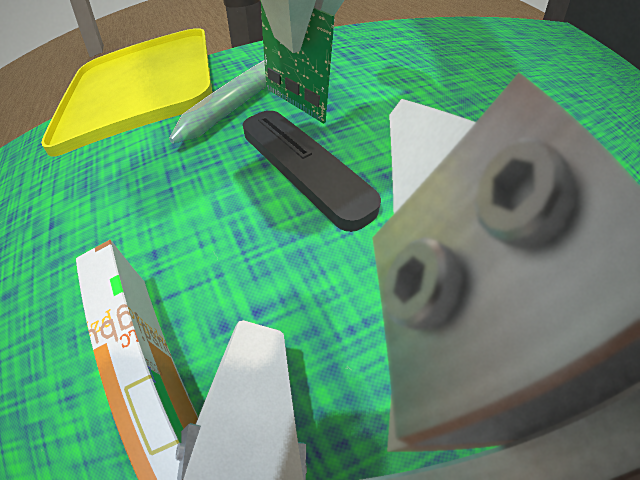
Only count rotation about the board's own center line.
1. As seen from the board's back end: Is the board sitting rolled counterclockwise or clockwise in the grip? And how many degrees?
counterclockwise, 10°
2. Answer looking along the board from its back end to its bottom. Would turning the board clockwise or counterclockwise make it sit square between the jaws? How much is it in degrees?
clockwise, 10°
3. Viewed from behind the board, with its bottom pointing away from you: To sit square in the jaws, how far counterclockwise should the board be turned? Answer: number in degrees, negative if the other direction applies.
-10
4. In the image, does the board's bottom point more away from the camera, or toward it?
away
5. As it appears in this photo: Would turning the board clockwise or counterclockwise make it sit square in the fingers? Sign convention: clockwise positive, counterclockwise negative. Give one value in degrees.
10
